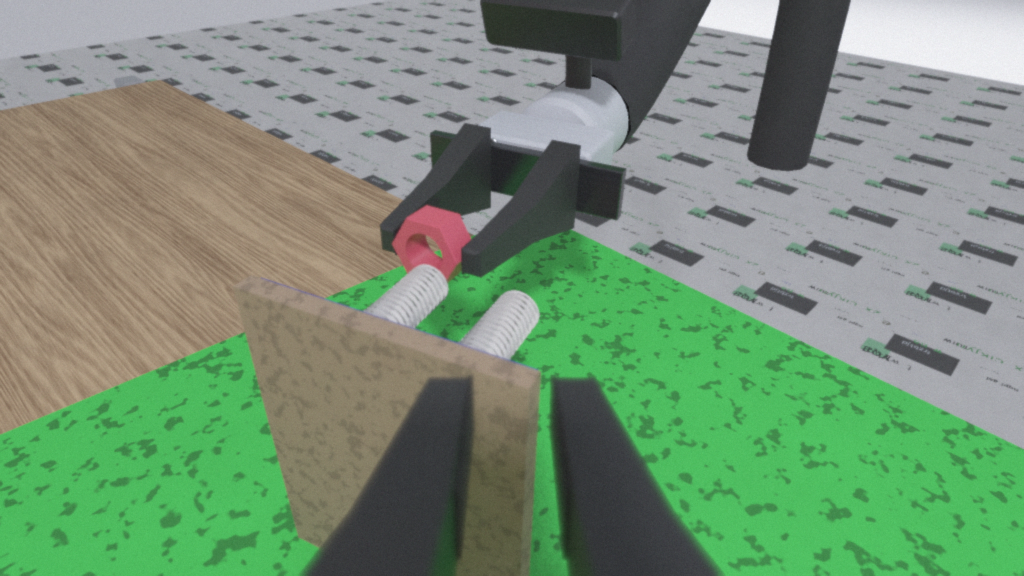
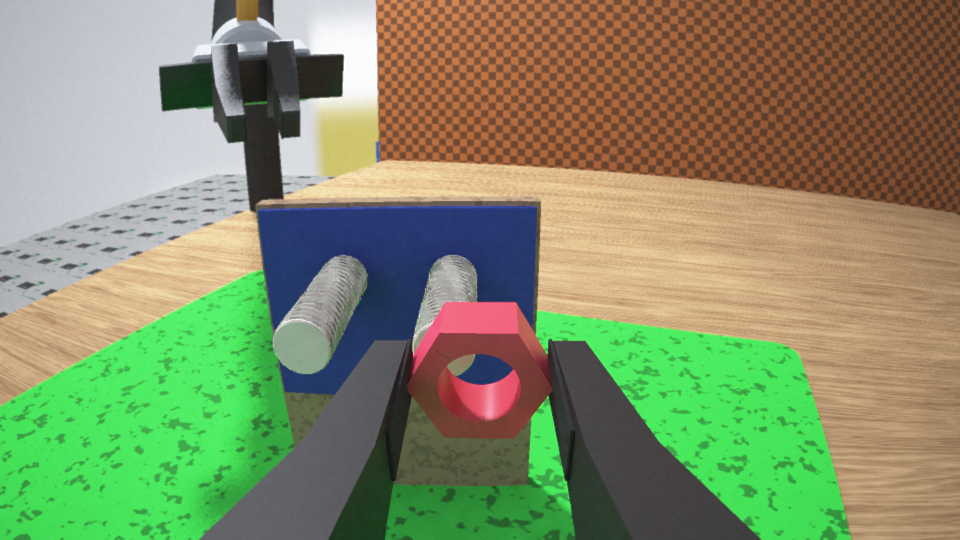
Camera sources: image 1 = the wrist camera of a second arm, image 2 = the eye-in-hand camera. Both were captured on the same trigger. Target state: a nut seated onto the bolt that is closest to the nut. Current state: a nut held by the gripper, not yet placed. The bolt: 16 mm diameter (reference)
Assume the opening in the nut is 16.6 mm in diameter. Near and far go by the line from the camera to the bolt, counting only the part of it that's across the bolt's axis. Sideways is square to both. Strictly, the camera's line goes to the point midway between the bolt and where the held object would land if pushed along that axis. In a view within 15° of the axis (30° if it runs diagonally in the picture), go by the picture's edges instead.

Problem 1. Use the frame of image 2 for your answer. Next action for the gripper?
Swing the nut's tail end 2.5° toward the camera, pivoting on its leading end. Shift the nut 8.5 mm left and 5.3 mm away from the camera. Then guide it straight on.
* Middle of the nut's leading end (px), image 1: (423,253)
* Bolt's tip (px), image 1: (430,282)
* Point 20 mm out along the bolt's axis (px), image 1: (458,257)
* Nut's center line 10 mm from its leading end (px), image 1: (438,243)
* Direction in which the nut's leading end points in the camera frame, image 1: [-0.46, 0.45, -0.77]
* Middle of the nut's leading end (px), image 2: (480,354)
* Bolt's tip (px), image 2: (443,351)
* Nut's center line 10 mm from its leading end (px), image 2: (479,379)
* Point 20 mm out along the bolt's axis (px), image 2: (438,397)
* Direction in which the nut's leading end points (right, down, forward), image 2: [0.03, -0.38, 0.93]
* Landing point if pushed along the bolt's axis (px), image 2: (480,334)
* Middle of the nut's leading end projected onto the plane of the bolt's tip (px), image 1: (409,265)

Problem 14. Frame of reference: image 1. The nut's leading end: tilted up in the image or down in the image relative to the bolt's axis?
Up

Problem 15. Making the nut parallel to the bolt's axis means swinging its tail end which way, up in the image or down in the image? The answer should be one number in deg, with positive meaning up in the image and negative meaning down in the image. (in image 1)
2.7
